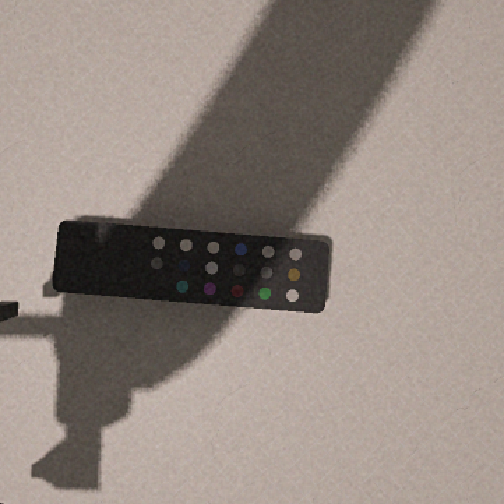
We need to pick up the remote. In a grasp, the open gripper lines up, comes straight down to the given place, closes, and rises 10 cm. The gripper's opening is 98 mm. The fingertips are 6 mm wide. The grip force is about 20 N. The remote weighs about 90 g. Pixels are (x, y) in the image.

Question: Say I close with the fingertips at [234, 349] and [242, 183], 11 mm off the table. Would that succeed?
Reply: Yes.
